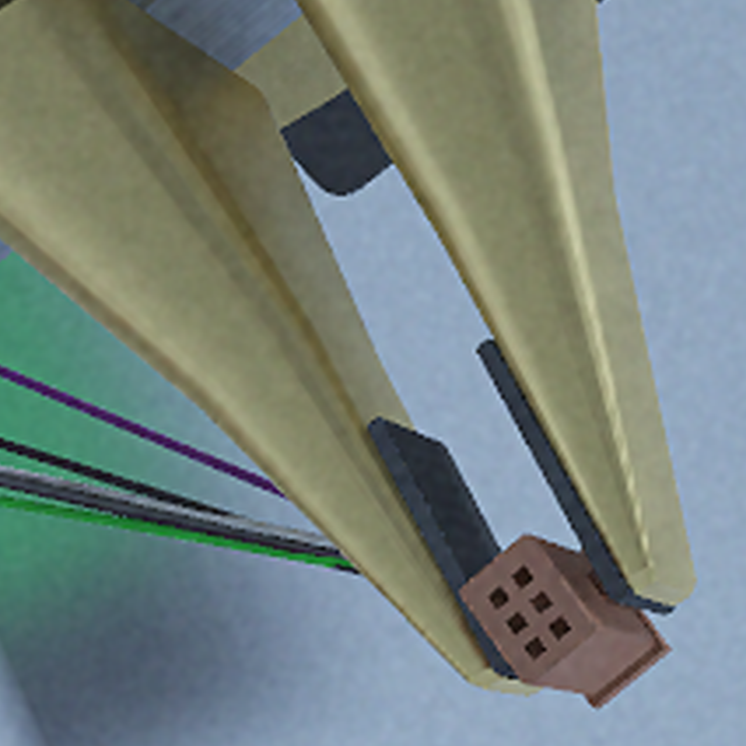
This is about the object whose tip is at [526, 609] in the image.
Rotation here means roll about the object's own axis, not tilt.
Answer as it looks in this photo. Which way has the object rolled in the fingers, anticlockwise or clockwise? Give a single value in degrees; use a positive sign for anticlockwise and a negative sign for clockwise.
7.8
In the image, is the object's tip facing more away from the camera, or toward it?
Toward
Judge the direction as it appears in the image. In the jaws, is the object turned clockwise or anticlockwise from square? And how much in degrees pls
Anticlockwise, 7.8°
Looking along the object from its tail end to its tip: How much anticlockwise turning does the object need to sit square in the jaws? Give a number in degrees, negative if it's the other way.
7.8
